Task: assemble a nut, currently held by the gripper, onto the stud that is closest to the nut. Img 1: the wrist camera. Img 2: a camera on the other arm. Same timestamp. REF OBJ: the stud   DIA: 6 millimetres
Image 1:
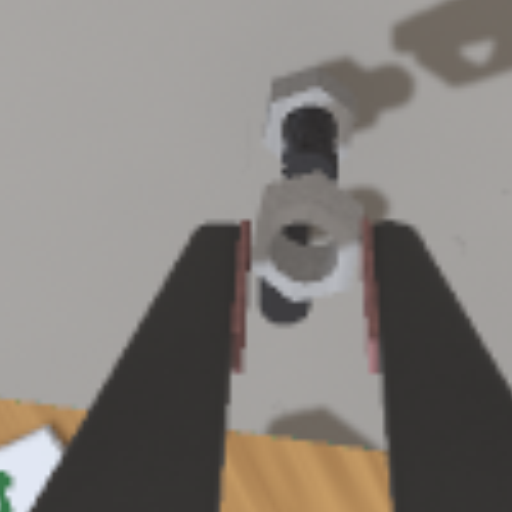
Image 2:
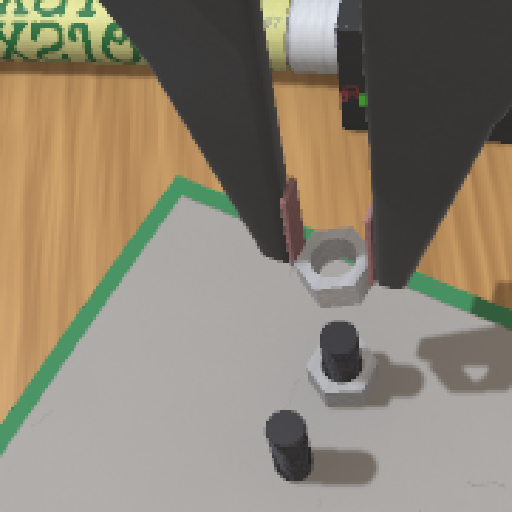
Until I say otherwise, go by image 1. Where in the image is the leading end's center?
(310, 217)
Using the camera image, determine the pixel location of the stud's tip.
(310, 175)
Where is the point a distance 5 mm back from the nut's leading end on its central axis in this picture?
(303, 252)
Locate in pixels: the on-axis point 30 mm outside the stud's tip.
(312, 393)
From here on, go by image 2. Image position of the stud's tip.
(339, 337)
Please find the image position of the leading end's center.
(340, 278)
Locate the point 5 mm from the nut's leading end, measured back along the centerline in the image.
(333, 258)
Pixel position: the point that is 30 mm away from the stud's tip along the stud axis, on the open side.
(324, 219)
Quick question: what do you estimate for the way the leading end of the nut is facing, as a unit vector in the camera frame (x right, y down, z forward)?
[0.18, 0.52, 0.84]
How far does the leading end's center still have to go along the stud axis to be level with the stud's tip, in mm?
11.4 mm
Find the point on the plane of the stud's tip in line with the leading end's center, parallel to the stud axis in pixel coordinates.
(345, 319)
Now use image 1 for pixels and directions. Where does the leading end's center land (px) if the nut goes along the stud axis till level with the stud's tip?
(309, 149)
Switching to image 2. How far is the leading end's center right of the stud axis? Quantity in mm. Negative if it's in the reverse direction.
1.2
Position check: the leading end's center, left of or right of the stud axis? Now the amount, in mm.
right, 1.2 mm
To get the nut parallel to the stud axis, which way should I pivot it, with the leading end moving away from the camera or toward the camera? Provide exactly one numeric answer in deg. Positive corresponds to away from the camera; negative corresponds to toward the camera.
2
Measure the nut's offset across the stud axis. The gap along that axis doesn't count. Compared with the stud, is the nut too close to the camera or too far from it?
Too far
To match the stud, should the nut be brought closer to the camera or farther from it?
Closer
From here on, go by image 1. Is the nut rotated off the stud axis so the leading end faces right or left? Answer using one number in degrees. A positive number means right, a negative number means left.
7
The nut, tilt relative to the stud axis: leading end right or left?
right
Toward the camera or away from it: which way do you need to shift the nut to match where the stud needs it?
Away
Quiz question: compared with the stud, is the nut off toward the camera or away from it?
Toward it
